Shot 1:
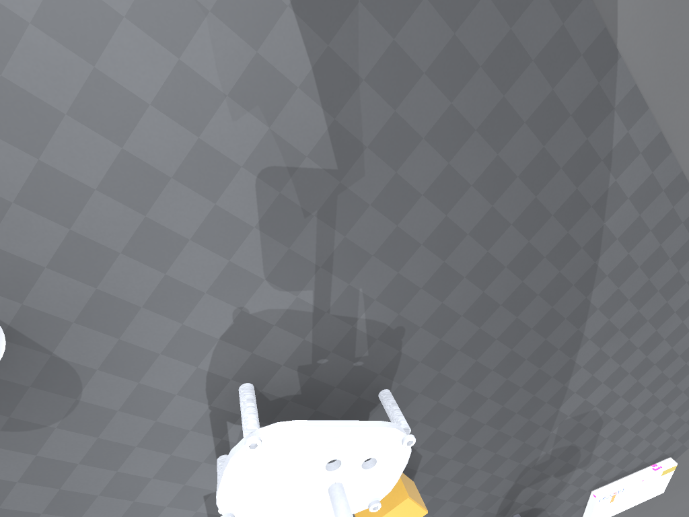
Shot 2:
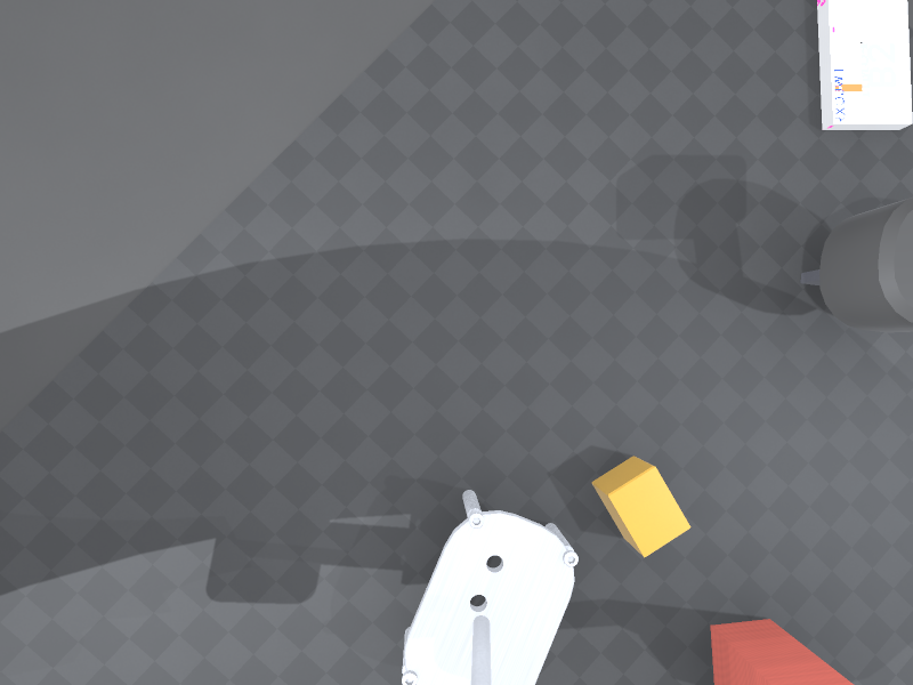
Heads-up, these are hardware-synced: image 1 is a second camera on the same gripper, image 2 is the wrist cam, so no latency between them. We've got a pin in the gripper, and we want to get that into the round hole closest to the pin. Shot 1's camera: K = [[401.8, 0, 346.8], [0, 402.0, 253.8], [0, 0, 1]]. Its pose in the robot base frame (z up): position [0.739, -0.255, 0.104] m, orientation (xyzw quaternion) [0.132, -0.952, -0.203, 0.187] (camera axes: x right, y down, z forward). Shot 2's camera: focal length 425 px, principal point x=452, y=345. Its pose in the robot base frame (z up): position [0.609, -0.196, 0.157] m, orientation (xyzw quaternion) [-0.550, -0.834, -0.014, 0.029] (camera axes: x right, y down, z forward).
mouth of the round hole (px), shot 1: x=333, y=465
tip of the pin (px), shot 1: x=335, y=488
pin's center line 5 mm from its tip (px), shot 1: x=339, y=502
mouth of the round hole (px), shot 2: x=478, y=603
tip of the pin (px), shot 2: x=481, y=623
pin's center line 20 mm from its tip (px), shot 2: x=481, y=674
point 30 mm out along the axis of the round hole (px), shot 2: x=493, y=675
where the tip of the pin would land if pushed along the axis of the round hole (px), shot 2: x=478, y=607
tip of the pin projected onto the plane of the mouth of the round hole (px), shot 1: x=329, y=466

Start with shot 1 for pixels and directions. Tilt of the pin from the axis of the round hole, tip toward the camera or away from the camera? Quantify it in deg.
away, 8°

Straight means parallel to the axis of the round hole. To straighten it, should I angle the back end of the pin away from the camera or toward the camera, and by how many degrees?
Away from the camera, 8 degrees
